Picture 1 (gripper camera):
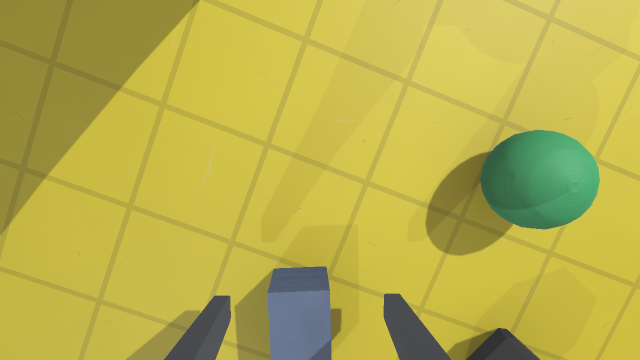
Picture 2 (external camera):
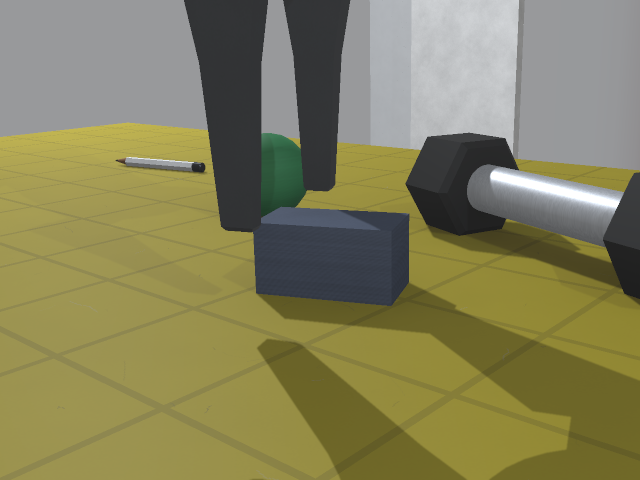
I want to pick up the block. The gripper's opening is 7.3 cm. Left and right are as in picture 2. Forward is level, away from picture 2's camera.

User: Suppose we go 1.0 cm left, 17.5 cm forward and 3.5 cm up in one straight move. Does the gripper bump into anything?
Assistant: No
